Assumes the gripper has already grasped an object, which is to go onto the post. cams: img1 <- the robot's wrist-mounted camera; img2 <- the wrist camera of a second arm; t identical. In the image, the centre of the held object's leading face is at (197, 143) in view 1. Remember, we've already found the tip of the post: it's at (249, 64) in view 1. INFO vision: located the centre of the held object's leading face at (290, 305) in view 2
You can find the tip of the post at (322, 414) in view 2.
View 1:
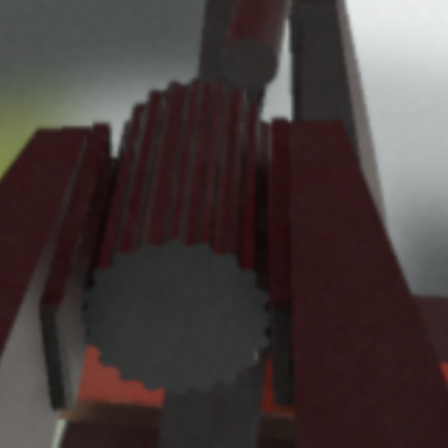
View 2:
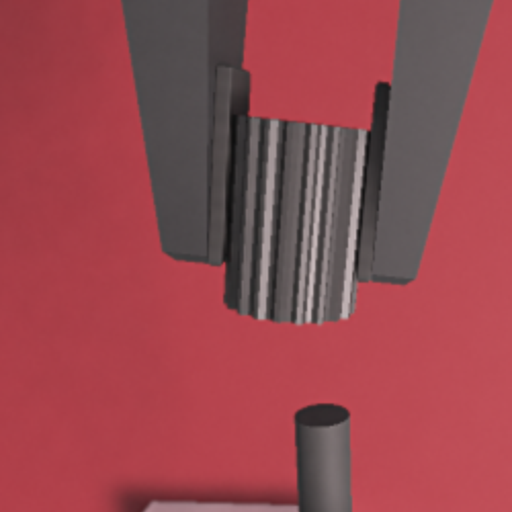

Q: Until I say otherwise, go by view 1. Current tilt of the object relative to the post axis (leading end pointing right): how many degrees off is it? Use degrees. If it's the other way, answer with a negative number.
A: -5.8
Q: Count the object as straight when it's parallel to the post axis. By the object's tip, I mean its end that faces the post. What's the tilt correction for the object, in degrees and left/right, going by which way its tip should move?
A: 5.8° right
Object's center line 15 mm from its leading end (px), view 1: (184, 248)
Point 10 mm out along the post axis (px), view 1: (237, 116)
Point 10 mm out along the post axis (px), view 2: (319, 344)
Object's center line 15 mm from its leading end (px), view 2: (299, 188)
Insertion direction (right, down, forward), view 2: [0.00, 0.96, 0.27]
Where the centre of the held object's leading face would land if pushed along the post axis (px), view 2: (295, 413)
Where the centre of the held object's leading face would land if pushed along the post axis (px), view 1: (220, 60)
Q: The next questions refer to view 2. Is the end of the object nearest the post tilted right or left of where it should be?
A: left
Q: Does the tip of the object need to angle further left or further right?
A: Further right
